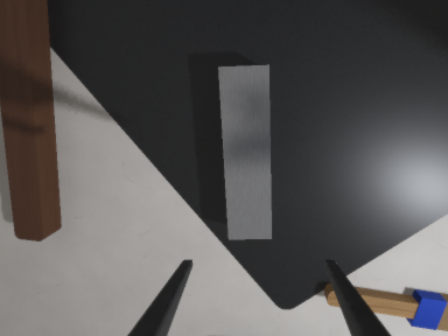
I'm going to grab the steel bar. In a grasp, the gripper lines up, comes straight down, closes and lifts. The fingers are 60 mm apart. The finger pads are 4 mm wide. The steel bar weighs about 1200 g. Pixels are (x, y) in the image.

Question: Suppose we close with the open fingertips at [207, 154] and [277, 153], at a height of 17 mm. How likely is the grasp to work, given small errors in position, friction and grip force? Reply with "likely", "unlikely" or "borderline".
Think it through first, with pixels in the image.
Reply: Way in: clear.
The fingers overlap it by 11 mm from their tips.
Width at the pads: 38 mm
Once gripped, the pads press on it head-on.
Weight: about 1200 g
Center of mass: [247, 156], 3 mm horizontally from the middle of where it's gripped
The pads can hold that.
Answer: likely
